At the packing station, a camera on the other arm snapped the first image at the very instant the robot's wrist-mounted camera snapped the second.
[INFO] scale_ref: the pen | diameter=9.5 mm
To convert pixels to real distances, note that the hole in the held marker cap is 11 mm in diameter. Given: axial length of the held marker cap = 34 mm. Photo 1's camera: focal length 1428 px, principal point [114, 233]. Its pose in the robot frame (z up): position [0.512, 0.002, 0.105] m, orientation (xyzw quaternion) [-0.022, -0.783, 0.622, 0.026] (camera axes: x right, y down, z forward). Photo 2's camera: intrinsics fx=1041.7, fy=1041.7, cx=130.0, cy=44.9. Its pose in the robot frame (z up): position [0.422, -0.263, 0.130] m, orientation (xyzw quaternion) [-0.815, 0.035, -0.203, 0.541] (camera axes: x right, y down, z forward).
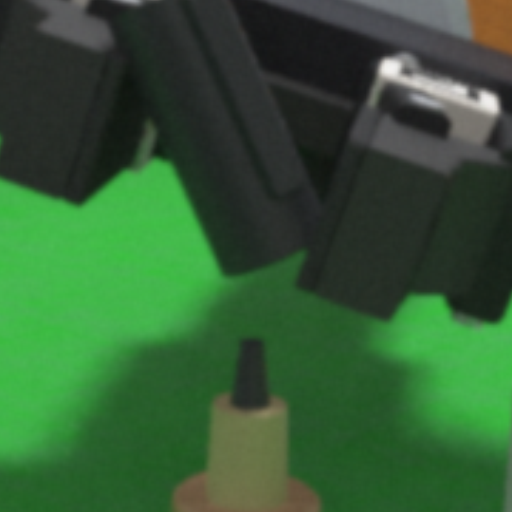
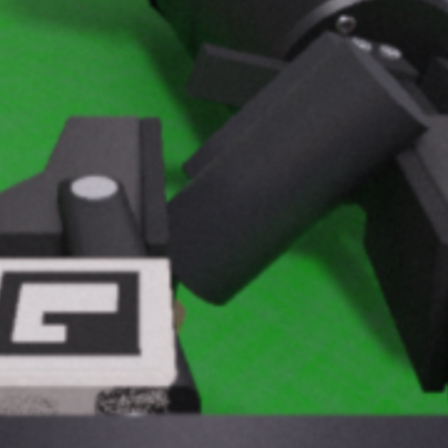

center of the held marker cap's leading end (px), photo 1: [276, 252]
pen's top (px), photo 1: [252, 341]
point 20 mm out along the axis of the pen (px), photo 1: [258, 168]
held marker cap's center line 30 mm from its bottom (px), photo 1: [172, 24]
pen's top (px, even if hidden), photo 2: [173, 261]
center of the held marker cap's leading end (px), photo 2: [187, 260]
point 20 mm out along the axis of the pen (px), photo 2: [219, 136]
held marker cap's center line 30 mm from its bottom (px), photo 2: [366, 102]
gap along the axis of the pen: 7.7 mm
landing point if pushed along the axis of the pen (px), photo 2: [168, 310]
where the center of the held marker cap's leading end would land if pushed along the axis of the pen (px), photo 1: [274, 313]
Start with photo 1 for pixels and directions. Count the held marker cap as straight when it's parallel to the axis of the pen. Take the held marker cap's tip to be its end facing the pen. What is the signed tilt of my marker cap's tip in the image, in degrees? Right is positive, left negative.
26°
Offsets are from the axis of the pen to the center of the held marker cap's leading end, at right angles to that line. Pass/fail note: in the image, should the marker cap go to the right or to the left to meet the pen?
To the left
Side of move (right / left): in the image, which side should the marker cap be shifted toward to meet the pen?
Left
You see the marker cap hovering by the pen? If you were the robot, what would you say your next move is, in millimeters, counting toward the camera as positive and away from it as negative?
+11.8 mm
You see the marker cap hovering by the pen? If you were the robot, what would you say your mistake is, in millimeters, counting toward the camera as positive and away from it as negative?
-11.8 mm
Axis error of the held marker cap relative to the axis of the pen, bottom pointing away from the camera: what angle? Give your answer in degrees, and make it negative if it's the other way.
-4
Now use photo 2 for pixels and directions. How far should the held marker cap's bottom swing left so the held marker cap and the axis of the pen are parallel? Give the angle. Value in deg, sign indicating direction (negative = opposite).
-26
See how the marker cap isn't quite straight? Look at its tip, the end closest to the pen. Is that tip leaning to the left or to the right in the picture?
Left
